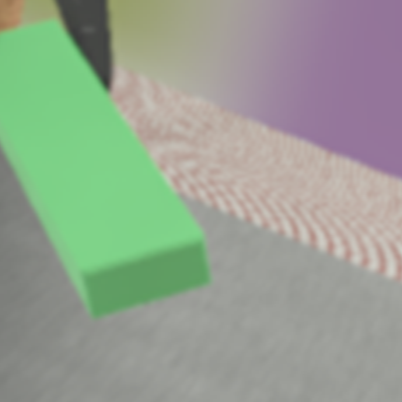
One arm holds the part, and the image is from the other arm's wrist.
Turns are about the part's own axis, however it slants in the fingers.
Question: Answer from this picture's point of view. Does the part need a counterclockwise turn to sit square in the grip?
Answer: No
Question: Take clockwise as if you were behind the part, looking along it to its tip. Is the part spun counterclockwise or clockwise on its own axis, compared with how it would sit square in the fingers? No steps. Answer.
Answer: Clockwise
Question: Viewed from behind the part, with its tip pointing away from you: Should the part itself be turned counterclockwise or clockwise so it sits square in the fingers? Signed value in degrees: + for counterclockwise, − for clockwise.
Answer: 17
